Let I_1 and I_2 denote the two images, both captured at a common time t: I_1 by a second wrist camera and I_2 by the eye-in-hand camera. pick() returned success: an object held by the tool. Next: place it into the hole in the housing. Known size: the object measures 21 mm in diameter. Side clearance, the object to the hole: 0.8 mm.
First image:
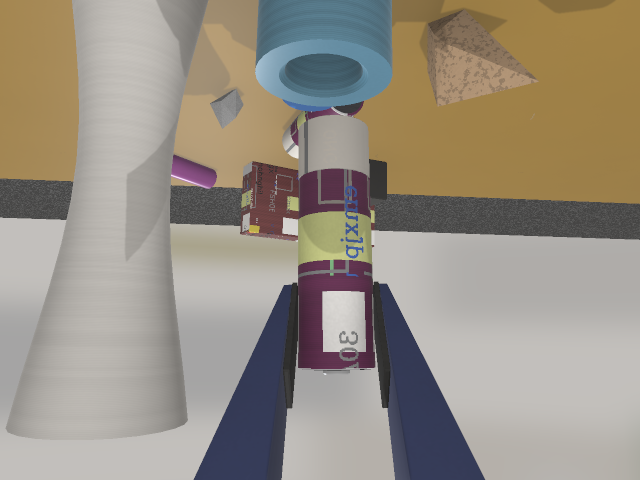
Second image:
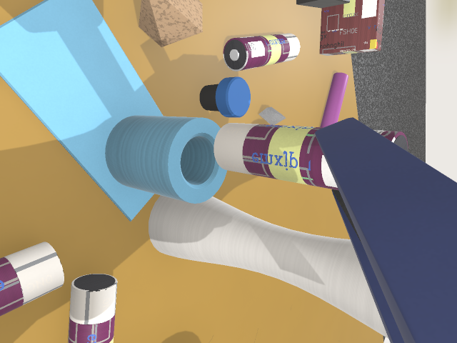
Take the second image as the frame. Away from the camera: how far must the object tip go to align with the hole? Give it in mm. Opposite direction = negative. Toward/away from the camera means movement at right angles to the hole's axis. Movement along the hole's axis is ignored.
-4
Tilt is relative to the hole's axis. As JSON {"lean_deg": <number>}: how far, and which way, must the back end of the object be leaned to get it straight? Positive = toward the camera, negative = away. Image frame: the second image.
{"lean_deg": -3.1}
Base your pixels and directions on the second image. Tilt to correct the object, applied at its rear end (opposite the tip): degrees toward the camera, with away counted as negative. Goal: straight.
-3.1°
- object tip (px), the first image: [333, 129]
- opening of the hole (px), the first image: [323, 77]
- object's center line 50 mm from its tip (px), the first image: [335, 295]
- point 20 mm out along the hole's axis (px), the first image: [322, 143]
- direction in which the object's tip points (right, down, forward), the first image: [-0.01, -0.98, 0.22]
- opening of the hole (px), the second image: [201, 161]
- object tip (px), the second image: [230, 146]
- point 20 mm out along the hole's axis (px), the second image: [235, 166]
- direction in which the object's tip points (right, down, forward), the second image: [-0.73, -0.13, 0.67]
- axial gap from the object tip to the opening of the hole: 13 mm
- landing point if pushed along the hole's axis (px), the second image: [209, 144]
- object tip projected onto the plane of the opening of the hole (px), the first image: [333, 90]
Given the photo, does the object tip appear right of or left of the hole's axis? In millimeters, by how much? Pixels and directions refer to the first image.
right, 3 mm
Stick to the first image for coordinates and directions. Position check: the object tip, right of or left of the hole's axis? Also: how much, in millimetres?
right, 3 mm
